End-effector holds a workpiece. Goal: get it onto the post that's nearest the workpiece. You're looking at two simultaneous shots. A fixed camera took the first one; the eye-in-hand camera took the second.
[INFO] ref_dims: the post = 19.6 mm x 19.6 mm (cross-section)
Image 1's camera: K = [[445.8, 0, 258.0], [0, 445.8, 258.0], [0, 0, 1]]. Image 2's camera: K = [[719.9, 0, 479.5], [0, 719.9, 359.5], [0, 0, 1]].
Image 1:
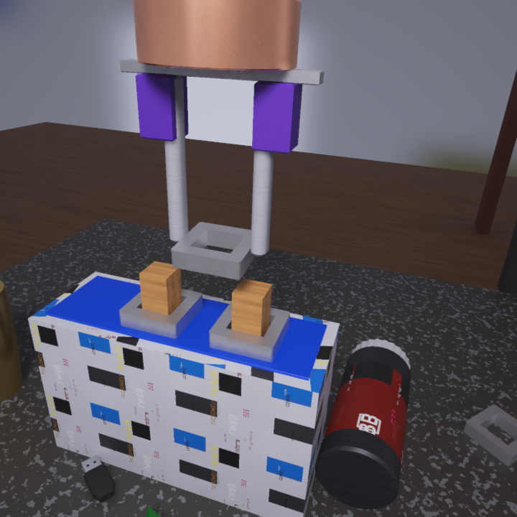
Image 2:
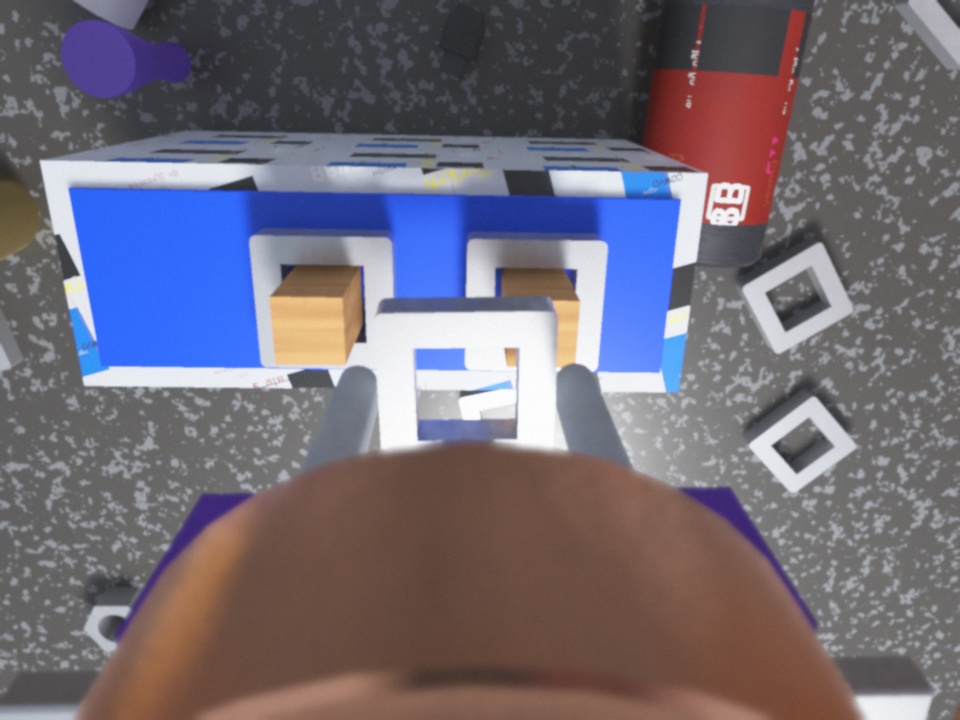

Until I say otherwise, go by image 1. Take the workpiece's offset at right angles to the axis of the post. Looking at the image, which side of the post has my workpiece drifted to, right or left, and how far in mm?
Left, 21 mm
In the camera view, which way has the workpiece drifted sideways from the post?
To the left
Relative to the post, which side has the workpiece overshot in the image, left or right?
Left
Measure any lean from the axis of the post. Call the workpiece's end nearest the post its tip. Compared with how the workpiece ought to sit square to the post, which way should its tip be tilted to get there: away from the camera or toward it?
Toward it
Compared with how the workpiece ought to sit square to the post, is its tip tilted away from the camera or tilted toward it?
Away from the camera
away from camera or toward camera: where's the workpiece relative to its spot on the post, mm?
away from camera, 3 mm
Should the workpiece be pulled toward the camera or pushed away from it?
pulled
